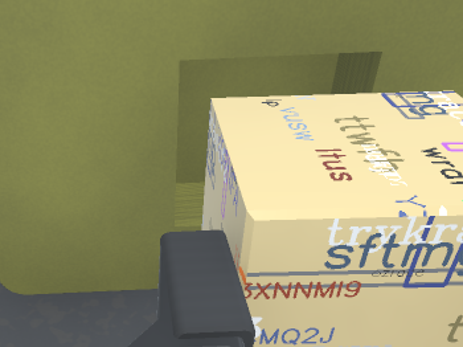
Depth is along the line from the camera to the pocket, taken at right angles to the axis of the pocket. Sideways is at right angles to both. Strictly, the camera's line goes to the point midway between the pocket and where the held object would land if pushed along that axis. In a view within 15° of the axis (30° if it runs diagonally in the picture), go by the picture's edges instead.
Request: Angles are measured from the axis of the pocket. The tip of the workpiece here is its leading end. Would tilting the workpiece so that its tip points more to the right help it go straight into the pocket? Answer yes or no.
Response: no

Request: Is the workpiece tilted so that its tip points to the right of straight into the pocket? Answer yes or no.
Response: yes

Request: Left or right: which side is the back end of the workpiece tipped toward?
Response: Left

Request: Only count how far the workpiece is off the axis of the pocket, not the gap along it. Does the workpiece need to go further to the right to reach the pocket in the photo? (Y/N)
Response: N

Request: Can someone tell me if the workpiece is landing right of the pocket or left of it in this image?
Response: It's landing right of it.
